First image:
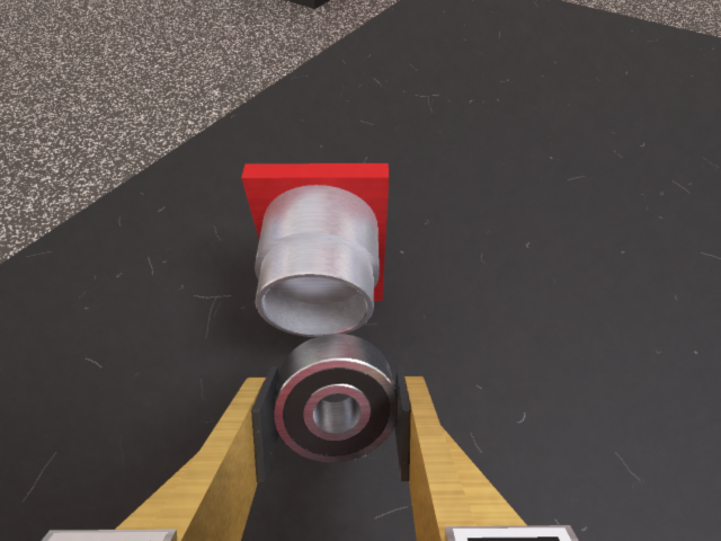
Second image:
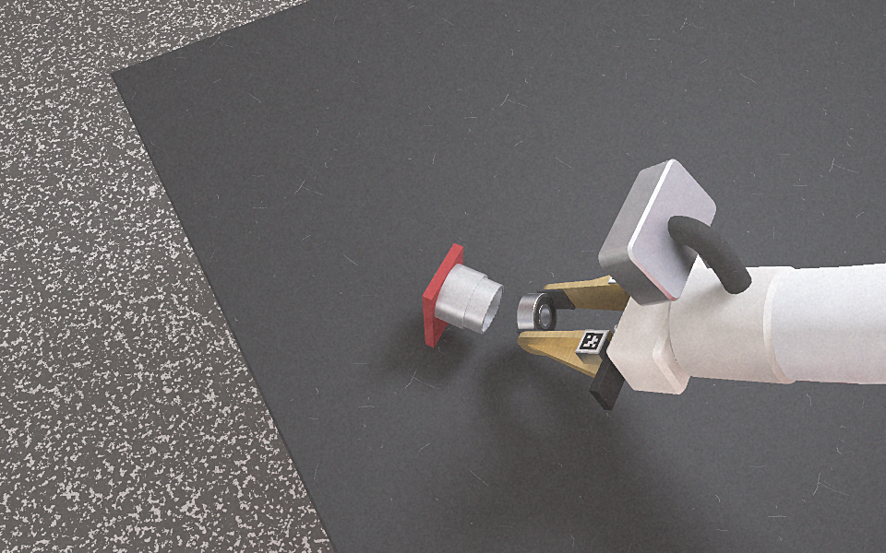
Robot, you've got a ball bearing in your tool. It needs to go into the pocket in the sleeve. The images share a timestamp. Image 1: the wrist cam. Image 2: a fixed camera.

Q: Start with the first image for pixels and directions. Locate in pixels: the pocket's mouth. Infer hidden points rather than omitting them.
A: (314, 308)
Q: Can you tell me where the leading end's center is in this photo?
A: (335, 384)
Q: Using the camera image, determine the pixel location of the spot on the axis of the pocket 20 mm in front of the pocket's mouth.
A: (310, 370)
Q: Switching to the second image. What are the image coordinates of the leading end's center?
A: (529, 316)
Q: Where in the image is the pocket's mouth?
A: (492, 309)
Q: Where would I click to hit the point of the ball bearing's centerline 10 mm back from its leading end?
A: (542, 316)
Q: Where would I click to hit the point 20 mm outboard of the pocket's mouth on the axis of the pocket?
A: (520, 321)
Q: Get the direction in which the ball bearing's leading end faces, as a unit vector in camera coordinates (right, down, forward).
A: [-0.80, 0.02, 0.60]
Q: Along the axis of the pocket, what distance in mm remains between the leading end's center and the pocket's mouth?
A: 23.8 mm
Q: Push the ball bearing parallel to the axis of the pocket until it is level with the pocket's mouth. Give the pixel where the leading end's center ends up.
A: (497, 302)
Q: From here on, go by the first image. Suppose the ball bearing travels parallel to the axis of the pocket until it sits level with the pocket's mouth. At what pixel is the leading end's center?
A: (337, 310)
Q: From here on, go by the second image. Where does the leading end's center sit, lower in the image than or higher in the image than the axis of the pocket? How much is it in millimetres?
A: 5.6 mm higher
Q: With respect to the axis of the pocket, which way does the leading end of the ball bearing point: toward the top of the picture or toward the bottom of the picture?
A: Down
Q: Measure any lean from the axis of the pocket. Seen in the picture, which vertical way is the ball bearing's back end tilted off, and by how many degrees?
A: Up, 19°
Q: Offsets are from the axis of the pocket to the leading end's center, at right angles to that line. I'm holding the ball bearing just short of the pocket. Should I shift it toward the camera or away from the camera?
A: I should shift it toward the camera.
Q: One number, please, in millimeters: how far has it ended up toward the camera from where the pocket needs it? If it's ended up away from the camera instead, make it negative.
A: -4.2 mm
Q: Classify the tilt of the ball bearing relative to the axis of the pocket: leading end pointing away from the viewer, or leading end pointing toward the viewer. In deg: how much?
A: 26° away
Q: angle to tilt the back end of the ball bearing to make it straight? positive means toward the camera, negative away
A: -26°
